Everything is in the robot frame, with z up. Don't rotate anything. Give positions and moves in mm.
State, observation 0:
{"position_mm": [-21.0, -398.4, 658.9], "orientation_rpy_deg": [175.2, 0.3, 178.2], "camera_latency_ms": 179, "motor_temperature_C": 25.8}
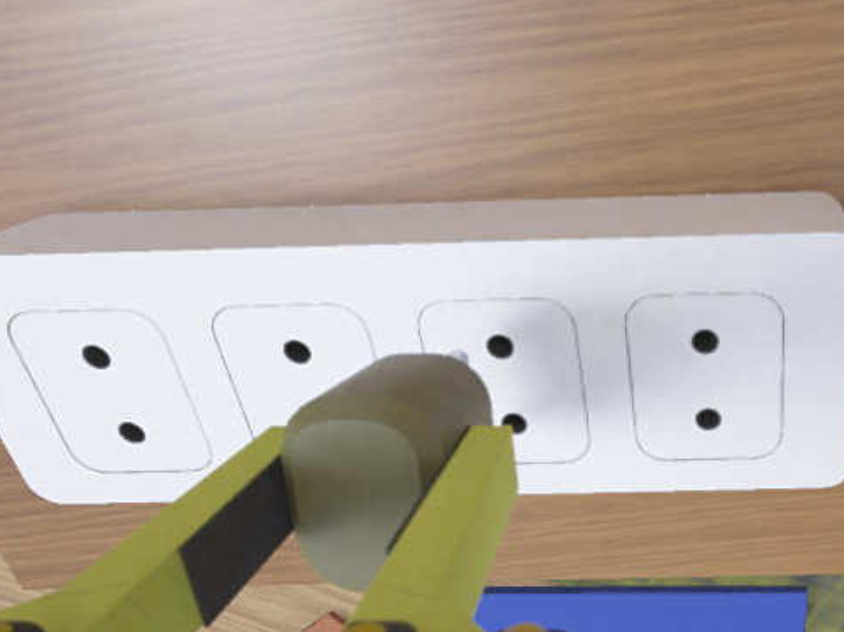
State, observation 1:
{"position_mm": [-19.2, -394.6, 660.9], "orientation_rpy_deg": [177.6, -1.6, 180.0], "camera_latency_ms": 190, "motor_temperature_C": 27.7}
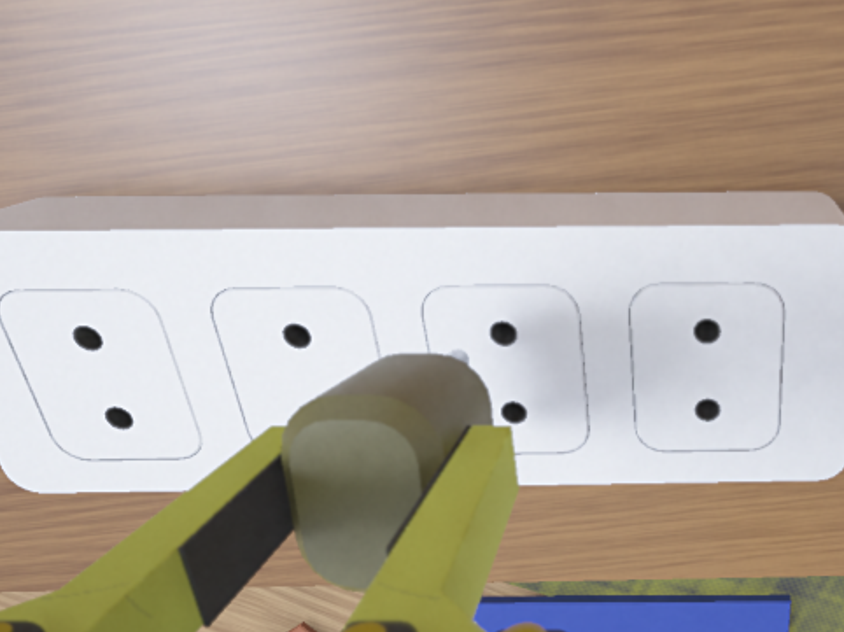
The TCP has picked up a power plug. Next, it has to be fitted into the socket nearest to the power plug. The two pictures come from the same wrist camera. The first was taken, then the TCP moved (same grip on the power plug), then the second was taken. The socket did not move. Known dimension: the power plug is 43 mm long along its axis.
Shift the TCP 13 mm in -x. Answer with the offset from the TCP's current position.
[-13.0, 0.0, 0.0]
